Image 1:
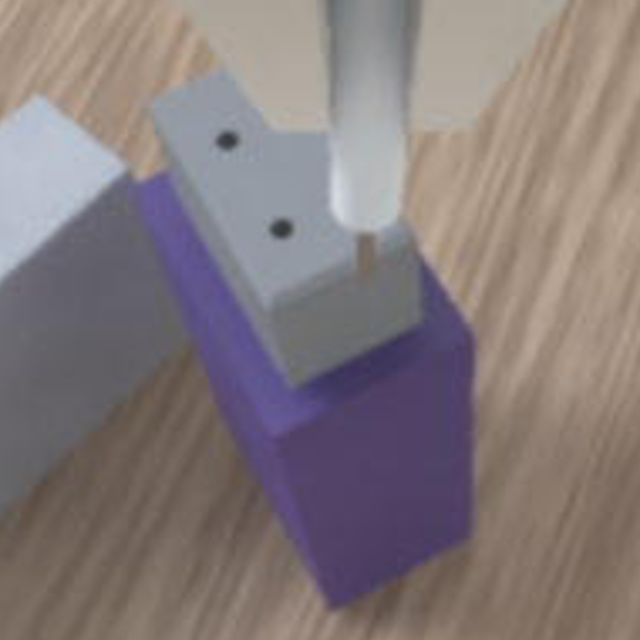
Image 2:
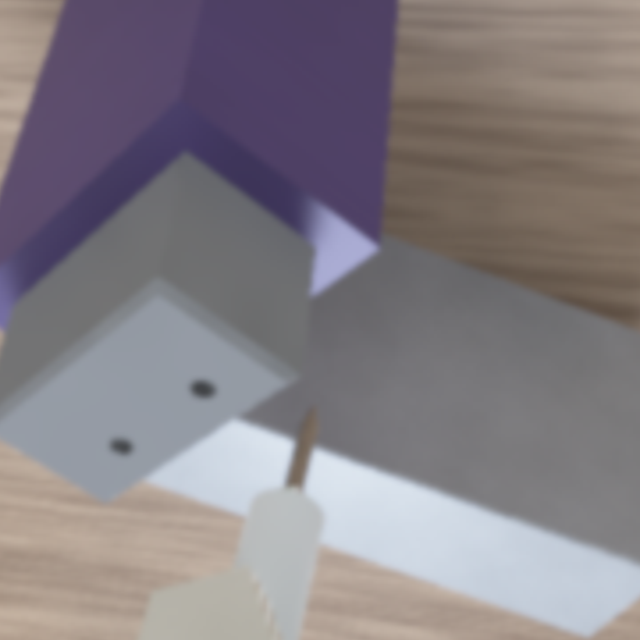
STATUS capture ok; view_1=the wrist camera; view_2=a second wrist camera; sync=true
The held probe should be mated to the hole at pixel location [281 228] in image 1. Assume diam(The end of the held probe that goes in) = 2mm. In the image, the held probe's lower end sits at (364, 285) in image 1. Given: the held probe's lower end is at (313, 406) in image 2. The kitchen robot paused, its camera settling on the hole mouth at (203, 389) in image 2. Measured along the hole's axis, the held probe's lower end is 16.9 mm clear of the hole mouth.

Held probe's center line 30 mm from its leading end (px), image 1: (368, 96)
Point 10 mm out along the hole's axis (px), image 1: (271, 183)
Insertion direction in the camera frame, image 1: [0.07, 0.37, 0.93]
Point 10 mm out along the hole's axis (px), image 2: (191, 454)
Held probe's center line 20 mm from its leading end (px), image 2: (275, 560)
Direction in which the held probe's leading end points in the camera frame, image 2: [0.29, -0.70, 0.65]
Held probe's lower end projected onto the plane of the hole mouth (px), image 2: (326, 288)
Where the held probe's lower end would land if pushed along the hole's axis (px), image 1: (374, 356)

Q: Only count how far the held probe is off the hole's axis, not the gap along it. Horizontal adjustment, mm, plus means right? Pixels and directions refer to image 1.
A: -9 mm

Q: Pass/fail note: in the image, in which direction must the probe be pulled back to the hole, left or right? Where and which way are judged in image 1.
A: Left

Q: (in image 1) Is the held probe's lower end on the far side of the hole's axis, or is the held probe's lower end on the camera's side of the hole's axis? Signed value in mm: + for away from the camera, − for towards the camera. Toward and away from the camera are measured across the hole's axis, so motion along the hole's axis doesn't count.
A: -21

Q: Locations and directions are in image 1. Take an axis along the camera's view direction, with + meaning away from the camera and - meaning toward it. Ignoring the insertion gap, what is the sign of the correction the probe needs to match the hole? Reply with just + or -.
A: +

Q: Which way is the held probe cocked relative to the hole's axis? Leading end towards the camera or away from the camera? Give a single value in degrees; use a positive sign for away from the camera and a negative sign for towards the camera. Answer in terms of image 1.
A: -3

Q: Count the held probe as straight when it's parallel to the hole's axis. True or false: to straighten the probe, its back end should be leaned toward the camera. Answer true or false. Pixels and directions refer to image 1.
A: true

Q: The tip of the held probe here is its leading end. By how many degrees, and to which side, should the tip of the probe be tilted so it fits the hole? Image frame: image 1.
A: 5° to the right

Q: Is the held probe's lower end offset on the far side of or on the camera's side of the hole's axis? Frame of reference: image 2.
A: Camera's side

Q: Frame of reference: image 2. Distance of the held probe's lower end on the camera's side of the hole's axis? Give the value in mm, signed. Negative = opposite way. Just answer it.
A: 19
